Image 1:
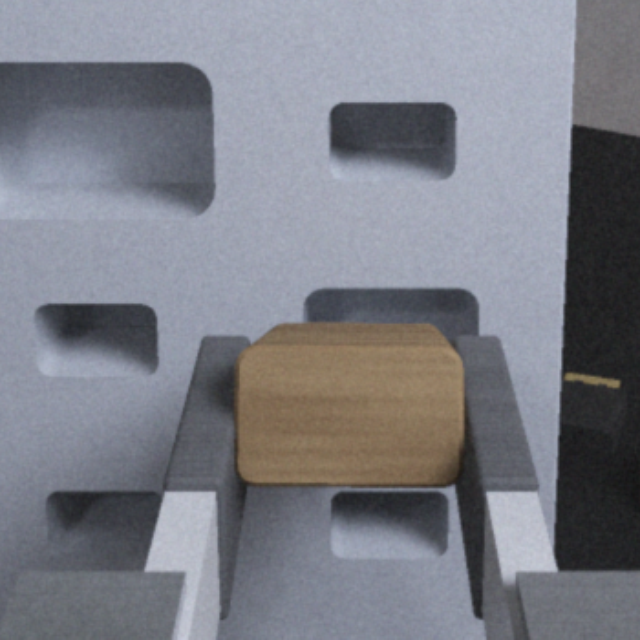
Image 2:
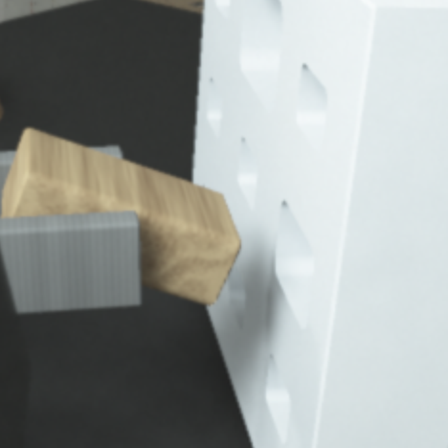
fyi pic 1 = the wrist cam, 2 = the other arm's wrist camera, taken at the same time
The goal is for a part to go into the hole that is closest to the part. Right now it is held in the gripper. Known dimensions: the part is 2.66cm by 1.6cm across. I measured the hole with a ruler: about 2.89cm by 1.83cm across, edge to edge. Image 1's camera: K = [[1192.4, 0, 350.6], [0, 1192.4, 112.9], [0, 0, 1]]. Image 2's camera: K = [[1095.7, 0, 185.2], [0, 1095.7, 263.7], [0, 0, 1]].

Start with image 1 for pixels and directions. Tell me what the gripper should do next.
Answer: Swing the part's tail end 19° further from the camera, pivoting on its tip. Move the part 5.9 mm to the right and 0.8 mm further from the camera. Then slide it straight in.
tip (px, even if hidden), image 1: (355, 376)
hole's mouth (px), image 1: (390, 340)
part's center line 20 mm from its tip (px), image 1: (352, 391)
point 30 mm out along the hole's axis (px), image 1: (397, 427)
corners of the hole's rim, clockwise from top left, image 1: (302, 287), (479, 287), (477, 392), (303, 392)
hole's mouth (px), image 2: (293, 262)
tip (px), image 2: (218, 248)
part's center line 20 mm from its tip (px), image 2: (129, 219)
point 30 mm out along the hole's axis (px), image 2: (149, 265)
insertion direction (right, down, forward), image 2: [0.99, -0.01, 0.16]
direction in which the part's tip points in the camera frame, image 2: [0.92, 0.29, 0.28]
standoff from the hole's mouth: 14.8 mm
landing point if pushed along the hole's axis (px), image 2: (286, 247)
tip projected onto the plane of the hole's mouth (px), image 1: (354, 337)

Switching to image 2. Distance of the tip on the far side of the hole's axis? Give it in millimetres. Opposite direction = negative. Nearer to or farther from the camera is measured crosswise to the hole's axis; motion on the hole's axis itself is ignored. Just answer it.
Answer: +5.0

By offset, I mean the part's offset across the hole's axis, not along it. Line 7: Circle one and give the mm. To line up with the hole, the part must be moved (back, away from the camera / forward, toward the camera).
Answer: Forward, toward the camera, 5.0 mm
